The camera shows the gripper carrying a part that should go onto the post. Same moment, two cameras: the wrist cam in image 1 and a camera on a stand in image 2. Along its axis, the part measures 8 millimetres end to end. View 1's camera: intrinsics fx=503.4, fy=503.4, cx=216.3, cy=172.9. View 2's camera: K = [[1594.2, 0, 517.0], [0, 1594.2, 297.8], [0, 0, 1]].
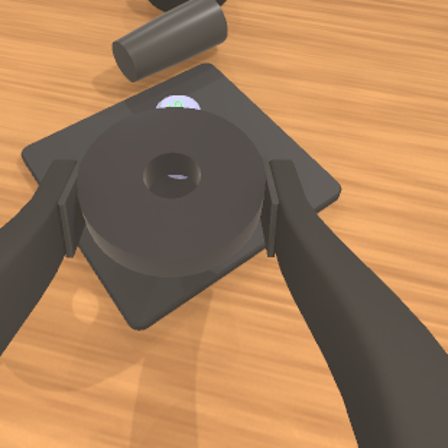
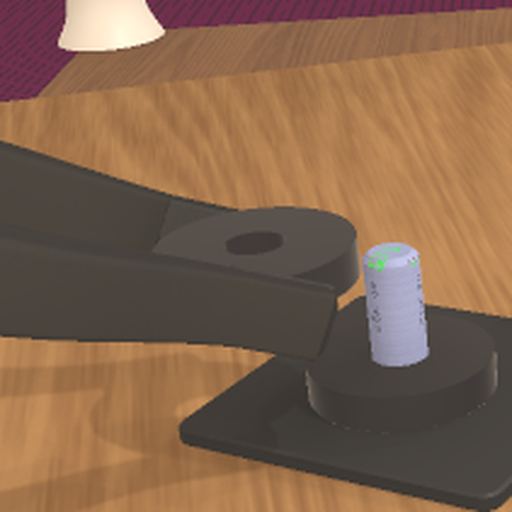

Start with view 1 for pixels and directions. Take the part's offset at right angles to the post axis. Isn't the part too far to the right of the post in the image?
No

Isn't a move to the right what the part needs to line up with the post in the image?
Yes

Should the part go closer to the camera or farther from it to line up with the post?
Farther

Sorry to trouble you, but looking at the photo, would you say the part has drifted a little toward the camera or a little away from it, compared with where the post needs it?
toward
